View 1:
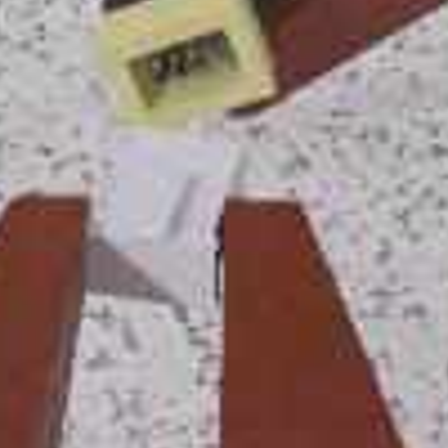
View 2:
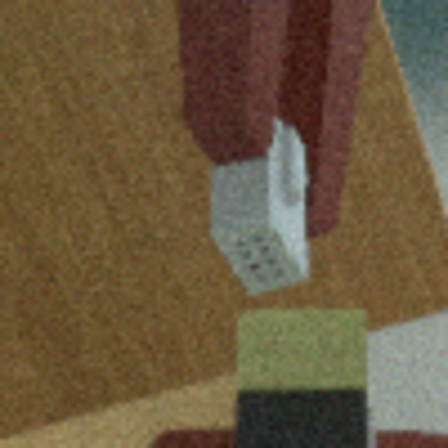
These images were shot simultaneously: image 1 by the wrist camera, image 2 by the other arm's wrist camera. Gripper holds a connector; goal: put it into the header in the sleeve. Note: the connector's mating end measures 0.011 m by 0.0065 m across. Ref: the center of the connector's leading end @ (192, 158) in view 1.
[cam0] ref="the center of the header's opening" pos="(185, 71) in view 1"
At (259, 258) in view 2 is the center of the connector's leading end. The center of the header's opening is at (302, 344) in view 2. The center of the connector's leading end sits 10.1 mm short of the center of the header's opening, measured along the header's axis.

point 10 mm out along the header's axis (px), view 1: (183, 119)
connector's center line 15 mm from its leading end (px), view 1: (154, 257)
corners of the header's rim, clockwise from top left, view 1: (124, 60), (224, 27), (246, 82), (148, 114)
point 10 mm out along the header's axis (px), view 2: (302, 255)
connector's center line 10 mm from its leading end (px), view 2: (259, 190)
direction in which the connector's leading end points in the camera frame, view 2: [0.08, 0.64, -0.76]
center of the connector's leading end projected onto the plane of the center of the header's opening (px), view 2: (257, 348)
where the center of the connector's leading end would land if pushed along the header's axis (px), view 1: (194, 107)
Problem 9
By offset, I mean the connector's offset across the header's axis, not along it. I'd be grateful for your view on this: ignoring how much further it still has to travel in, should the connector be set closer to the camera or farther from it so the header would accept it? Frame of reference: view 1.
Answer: closer
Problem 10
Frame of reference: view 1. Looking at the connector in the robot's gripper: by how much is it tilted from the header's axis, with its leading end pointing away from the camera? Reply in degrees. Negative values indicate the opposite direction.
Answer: -6
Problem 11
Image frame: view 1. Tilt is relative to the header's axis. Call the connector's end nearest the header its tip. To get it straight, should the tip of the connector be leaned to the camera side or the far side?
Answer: Lean it 6° to the far side.
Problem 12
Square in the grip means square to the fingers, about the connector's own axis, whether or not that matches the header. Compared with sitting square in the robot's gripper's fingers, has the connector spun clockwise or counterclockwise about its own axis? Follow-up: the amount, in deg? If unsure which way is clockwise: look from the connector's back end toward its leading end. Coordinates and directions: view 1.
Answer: counterclockwise, 1°
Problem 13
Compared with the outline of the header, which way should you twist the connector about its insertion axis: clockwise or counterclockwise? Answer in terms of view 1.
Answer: Twist it counterclockwise.
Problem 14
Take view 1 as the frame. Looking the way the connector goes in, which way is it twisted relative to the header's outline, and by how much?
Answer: Clockwise, 21°
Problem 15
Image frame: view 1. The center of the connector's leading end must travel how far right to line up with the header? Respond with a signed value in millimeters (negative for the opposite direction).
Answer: -1
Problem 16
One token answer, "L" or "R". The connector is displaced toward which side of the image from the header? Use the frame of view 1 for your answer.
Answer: R
